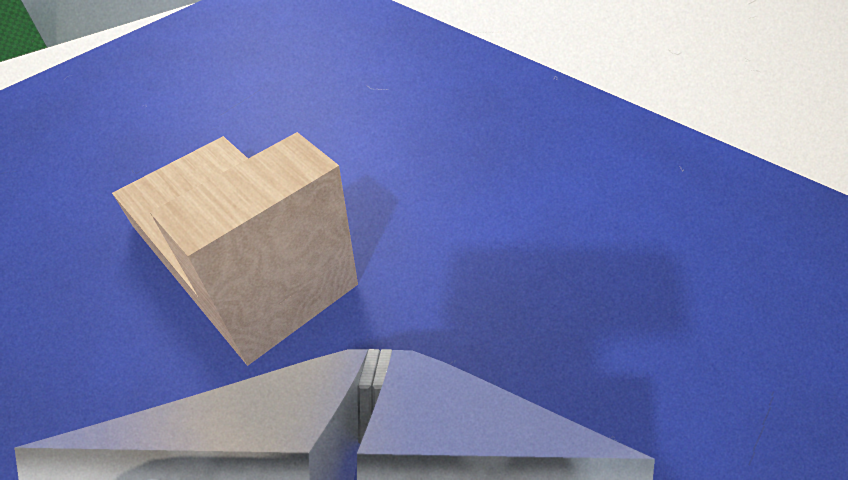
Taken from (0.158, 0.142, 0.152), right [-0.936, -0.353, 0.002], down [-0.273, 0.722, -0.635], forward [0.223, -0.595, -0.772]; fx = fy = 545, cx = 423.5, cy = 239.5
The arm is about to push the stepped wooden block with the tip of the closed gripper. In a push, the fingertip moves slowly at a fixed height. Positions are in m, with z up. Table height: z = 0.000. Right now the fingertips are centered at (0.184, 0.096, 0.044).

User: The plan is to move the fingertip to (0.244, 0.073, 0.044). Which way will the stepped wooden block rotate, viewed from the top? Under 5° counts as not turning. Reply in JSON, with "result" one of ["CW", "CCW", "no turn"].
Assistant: {"result": "CW"}

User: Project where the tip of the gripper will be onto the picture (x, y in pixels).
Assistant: (210, 224)
